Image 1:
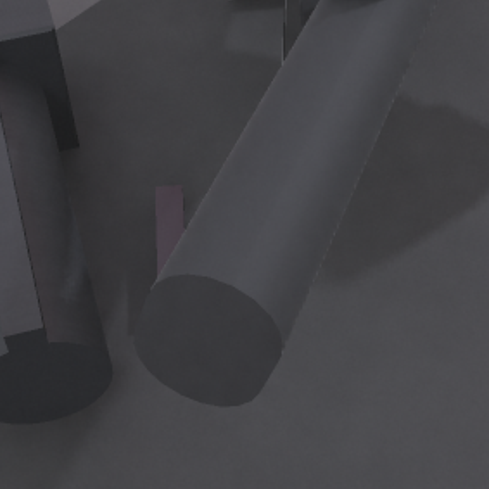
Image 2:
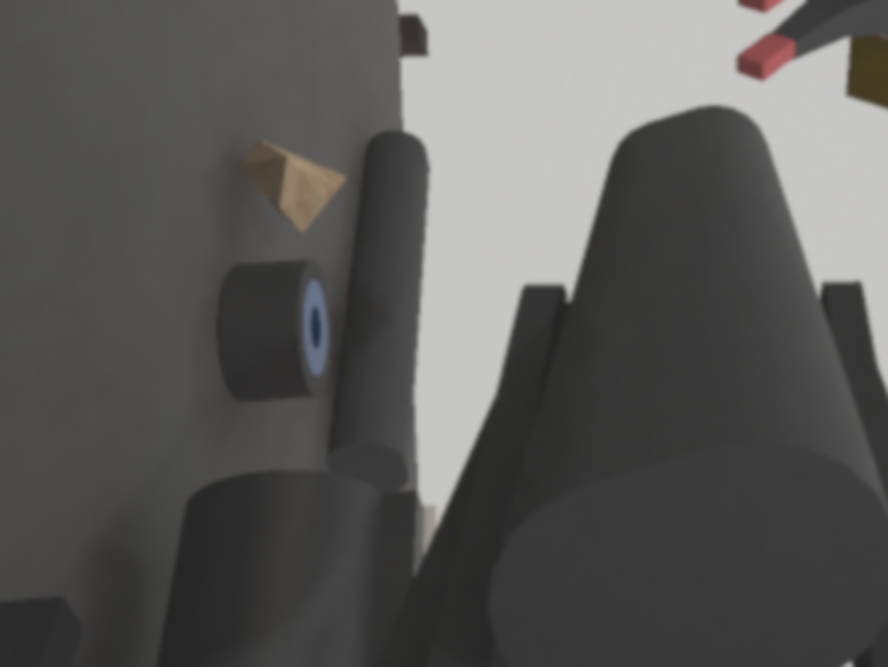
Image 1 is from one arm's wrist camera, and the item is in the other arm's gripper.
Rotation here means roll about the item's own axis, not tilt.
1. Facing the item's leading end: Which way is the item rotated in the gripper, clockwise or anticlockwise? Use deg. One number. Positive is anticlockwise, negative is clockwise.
-17
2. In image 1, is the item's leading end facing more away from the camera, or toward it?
Toward
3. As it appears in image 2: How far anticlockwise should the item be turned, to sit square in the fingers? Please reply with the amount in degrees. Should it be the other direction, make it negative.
-17
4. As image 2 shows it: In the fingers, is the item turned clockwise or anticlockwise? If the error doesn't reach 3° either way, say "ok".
Anticlockwise
